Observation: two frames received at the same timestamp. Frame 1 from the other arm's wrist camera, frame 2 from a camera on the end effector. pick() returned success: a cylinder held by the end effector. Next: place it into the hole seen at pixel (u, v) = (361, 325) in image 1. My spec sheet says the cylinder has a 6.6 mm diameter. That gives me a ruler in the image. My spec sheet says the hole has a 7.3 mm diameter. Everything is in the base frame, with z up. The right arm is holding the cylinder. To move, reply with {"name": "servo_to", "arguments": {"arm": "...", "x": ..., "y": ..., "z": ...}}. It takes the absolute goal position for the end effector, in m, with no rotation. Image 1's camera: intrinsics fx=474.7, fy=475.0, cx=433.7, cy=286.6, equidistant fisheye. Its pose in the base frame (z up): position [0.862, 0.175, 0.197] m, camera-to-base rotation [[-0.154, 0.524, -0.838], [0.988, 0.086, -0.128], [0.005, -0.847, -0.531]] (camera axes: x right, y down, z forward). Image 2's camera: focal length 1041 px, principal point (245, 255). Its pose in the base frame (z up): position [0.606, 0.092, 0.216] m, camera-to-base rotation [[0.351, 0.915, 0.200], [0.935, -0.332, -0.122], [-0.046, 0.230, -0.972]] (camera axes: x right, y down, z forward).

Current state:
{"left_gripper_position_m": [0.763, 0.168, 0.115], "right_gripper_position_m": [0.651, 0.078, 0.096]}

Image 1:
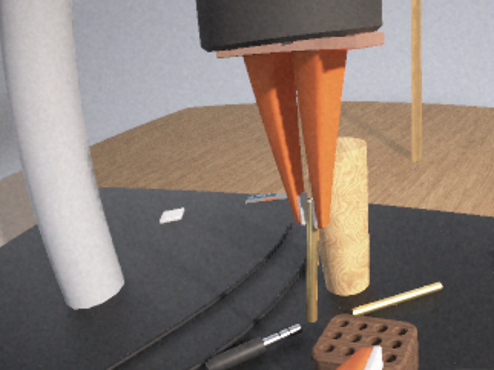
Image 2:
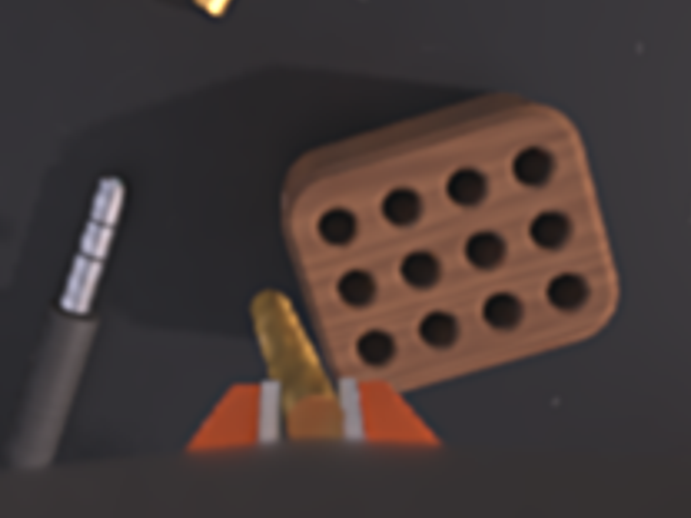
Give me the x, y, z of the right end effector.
[0.651, 0.078, 0.096]
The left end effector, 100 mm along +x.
{"name": "servo_to", "arguments": {"arm": "left", "x": 0.863, "y": 0.168, "z": 0.115}}
